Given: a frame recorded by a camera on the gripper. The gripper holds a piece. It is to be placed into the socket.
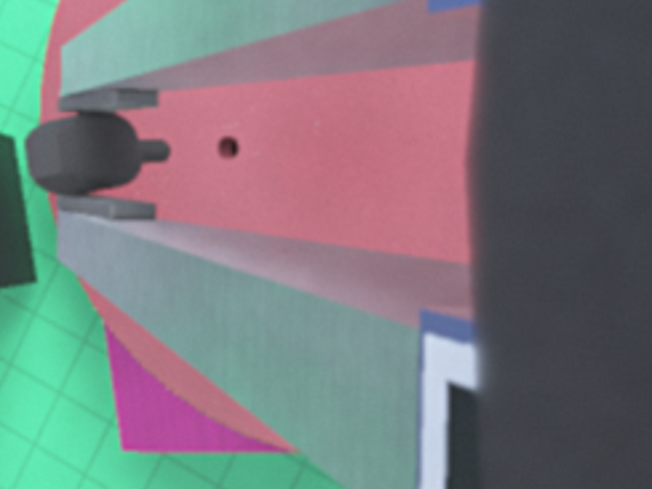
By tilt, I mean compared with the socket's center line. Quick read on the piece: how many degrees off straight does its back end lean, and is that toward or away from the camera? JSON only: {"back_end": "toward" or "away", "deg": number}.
{"back_end": "toward", "deg": 4}
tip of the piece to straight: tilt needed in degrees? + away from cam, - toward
-4°
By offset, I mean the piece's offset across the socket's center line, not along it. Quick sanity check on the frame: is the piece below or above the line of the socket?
Below
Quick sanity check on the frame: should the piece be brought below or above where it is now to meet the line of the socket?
Above
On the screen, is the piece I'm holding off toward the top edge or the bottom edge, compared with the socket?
bottom
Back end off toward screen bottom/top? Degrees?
Toward screen bottom, 2°
